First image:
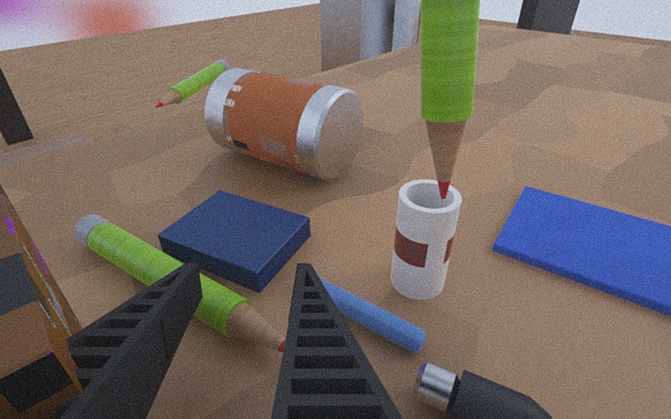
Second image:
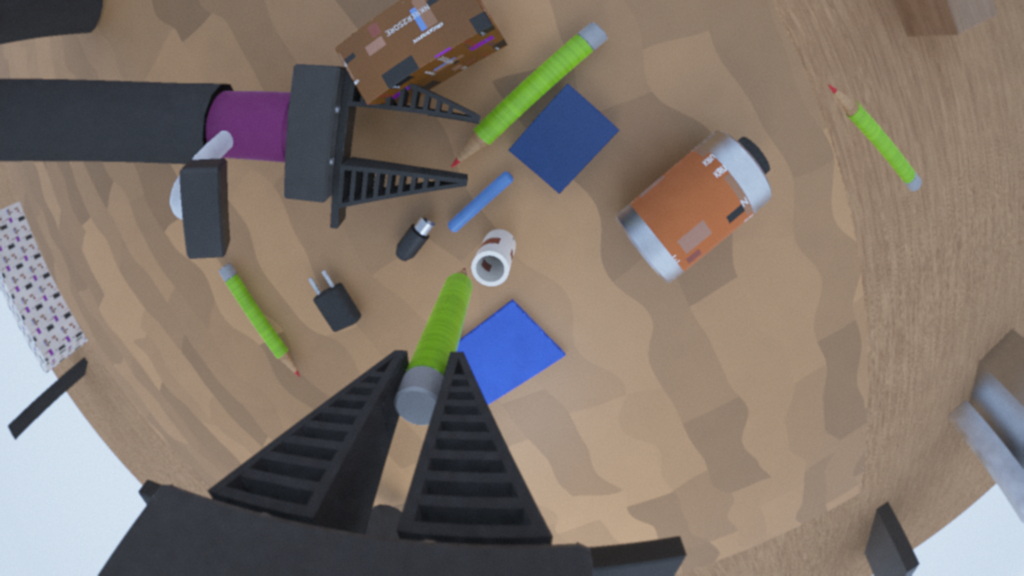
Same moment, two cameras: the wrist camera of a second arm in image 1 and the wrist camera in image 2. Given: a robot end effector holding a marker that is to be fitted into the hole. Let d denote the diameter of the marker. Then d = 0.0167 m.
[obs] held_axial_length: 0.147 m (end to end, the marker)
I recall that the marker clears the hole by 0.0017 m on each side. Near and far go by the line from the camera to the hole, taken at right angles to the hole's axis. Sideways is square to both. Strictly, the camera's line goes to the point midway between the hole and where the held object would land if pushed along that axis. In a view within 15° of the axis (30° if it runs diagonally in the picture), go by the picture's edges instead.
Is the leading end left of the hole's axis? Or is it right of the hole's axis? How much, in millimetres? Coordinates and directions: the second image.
Left, 16 mm
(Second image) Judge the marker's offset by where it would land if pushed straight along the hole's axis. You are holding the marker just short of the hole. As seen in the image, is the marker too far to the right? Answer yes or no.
No
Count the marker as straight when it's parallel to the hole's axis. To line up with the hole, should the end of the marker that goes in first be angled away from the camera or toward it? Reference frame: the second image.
toward
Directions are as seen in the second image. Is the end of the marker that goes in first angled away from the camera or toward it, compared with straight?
away
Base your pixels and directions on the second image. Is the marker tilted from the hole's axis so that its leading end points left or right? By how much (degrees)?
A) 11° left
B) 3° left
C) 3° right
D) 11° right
B
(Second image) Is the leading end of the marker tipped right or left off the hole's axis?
Left
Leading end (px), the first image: [443, 198]
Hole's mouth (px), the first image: [429, 195]
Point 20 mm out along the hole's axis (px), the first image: [436, 152]
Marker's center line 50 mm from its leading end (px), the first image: [448, 59]
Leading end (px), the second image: [464, 269]
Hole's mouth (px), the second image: [490, 268]
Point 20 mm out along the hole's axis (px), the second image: [485, 281]
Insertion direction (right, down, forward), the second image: [0.10, -0.43, 0.90]
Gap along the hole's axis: 9 mm
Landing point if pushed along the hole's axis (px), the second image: [467, 263]
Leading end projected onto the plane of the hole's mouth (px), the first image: [439, 217]
